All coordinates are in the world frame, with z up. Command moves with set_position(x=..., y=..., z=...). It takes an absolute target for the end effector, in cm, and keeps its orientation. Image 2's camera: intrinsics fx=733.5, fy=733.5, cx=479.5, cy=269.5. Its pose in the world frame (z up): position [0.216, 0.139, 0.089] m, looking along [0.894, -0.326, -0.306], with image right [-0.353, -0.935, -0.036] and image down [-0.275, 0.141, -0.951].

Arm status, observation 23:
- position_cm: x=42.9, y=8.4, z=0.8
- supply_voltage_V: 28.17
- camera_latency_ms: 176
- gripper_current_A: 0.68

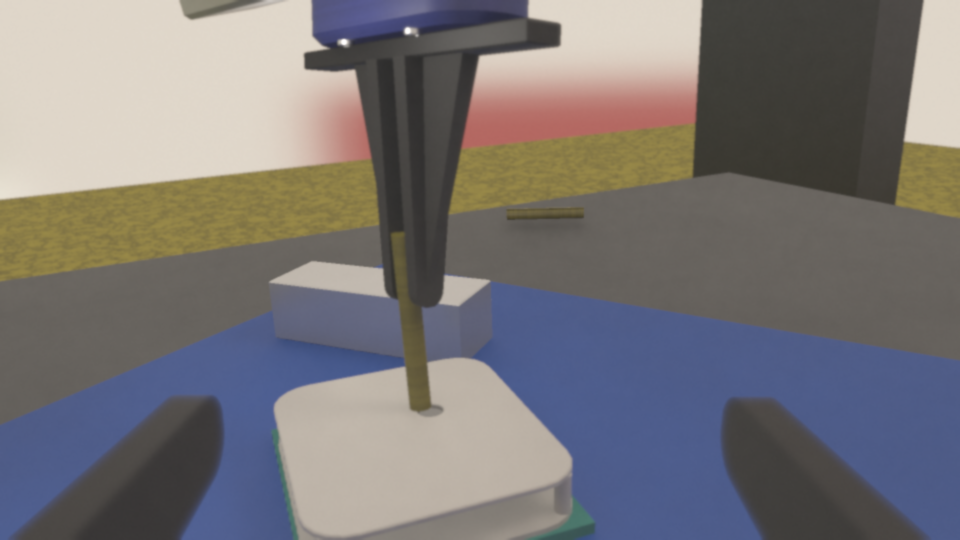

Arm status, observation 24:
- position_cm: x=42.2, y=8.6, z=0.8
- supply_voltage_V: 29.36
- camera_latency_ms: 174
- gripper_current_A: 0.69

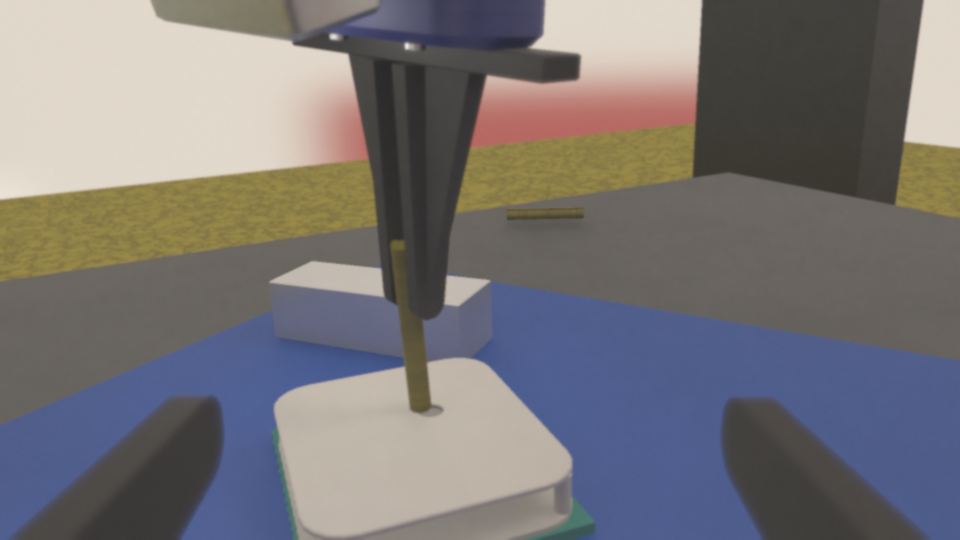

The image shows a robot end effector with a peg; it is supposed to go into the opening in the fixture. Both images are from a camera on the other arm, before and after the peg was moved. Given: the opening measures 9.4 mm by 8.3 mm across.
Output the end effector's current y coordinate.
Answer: 8.6 cm
